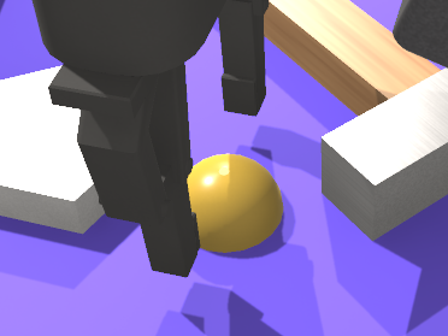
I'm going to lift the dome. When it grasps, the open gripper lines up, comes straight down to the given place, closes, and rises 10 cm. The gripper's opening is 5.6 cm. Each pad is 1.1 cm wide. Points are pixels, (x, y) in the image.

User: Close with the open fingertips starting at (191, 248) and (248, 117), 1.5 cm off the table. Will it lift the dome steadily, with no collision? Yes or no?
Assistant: No
